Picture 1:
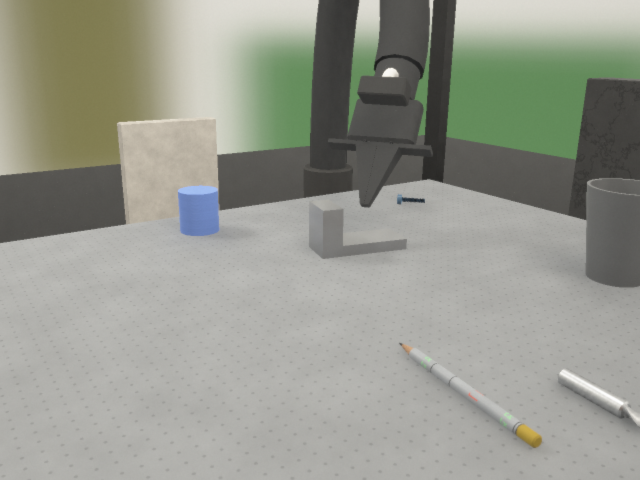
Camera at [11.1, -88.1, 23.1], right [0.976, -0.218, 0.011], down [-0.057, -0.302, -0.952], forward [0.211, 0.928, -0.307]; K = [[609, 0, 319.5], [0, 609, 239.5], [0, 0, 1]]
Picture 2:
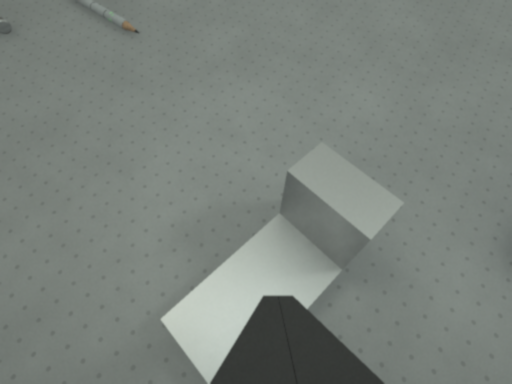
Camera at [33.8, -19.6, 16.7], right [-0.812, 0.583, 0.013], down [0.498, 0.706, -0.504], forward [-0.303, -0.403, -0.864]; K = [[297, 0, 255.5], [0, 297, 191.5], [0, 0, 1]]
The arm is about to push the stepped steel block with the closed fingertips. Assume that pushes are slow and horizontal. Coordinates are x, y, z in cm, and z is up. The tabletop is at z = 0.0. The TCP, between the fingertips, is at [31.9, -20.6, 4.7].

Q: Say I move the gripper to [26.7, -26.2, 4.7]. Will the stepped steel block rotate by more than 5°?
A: Yes.

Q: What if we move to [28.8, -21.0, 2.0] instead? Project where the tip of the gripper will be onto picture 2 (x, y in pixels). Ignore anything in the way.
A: [318, 270]

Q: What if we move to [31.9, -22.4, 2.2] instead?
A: [250, 281]
